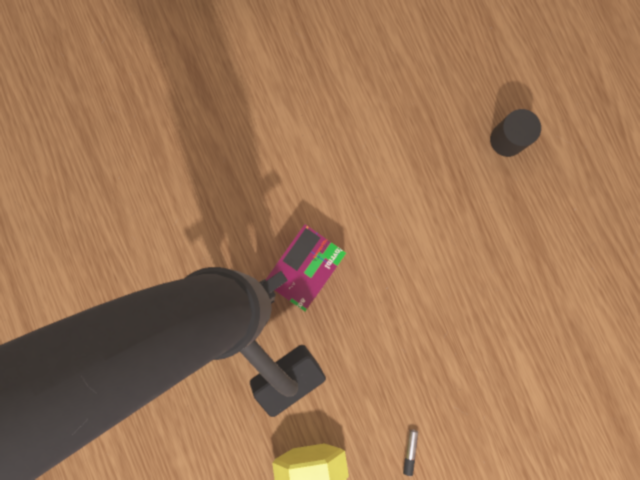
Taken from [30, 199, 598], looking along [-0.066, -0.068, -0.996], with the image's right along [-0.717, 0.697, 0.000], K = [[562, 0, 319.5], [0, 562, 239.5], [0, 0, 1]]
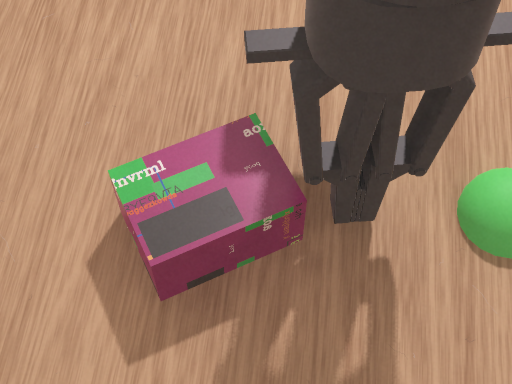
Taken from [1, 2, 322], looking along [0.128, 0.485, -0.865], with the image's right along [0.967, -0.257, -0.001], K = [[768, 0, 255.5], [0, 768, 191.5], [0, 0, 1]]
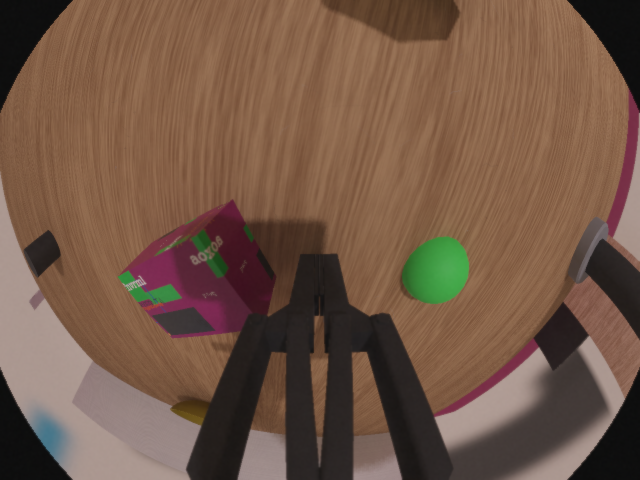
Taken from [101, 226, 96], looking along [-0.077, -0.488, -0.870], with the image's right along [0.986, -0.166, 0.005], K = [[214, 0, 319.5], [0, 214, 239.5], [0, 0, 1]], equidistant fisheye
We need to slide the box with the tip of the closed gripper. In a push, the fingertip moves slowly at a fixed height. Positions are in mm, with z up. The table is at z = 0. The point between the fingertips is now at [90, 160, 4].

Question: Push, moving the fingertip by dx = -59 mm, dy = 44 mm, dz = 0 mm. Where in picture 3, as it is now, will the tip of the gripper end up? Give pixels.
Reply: [191, 208]

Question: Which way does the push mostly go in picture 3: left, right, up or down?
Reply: left

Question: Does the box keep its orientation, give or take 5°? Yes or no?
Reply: No
